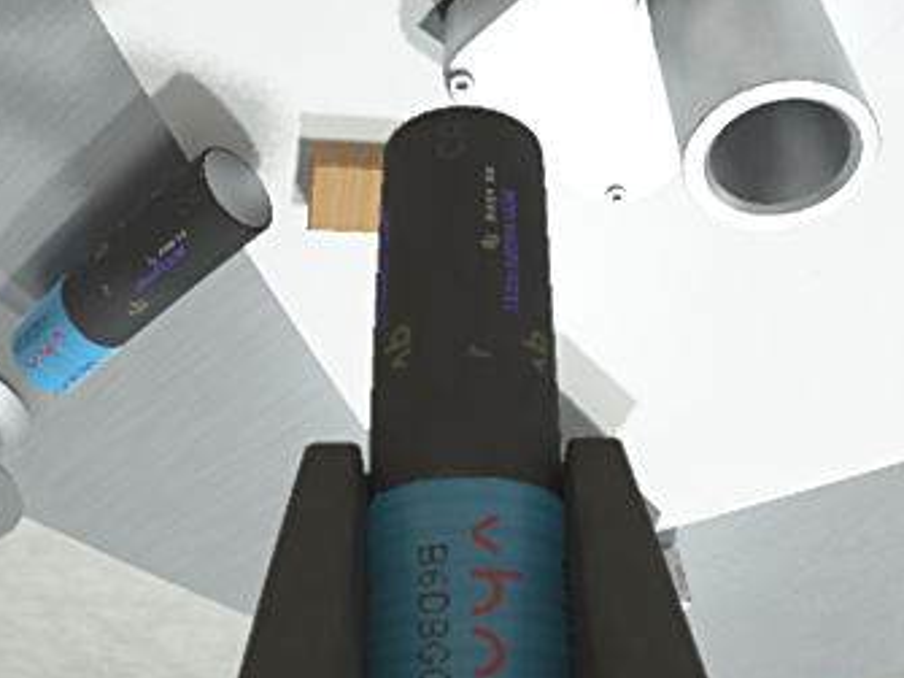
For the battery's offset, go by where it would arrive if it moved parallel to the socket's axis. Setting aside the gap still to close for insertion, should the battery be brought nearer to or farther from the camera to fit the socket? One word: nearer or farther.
farther
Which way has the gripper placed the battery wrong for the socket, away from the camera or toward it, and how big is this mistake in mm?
Toward the camera, 16.5 mm.
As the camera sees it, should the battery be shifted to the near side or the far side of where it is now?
the far side
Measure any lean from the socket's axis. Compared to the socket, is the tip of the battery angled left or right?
Right.
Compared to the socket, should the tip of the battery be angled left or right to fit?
Left.
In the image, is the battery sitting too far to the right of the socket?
No
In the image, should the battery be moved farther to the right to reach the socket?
Yes
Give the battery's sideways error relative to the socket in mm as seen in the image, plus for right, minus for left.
-42.9 mm
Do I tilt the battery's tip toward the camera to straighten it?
No.
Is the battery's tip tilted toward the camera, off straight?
Yes.
